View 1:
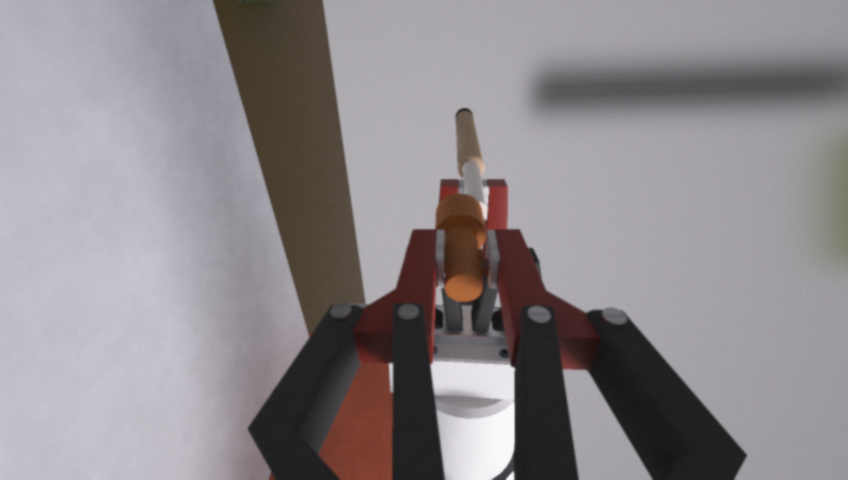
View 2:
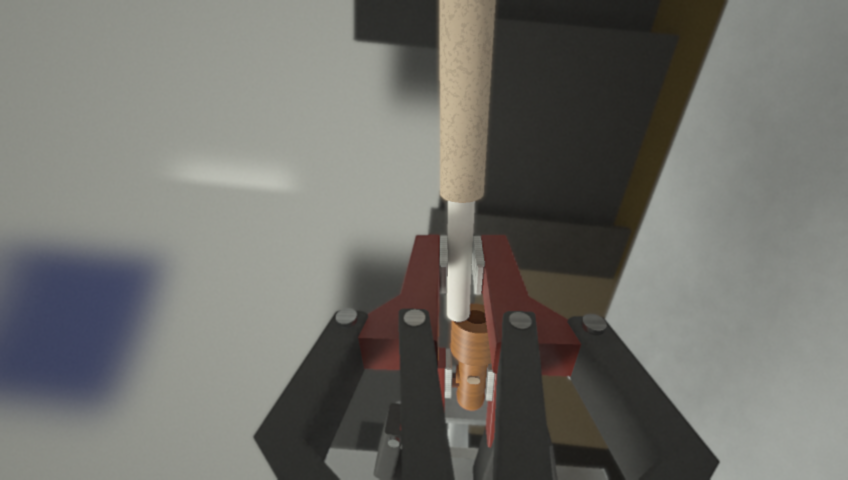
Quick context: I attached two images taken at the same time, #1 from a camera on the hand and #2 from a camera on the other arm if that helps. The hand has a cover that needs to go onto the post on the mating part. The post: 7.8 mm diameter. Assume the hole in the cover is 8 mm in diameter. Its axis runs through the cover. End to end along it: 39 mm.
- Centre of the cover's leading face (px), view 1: [458, 213]
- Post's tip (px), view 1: [476, 211]
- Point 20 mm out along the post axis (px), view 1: [480, 240]
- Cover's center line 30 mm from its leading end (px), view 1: [462, 267]
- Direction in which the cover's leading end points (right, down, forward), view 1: [0.07, -0.57, 0.82]
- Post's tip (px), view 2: [457, 313]
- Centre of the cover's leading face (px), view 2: [476, 316]
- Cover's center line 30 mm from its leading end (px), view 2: [471, 382]
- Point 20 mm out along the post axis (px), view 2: [456, 355]
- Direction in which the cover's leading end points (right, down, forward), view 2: [-0.01, -0.92, -0.39]
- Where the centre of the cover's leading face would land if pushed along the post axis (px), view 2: [476, 315]
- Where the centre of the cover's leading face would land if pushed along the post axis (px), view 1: [458, 212]
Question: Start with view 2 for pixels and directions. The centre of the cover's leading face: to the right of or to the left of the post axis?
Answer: Right
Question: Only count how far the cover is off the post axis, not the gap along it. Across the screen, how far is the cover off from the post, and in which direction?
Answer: 6.3 mm to the right
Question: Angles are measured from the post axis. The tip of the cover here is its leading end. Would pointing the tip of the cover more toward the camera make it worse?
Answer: No
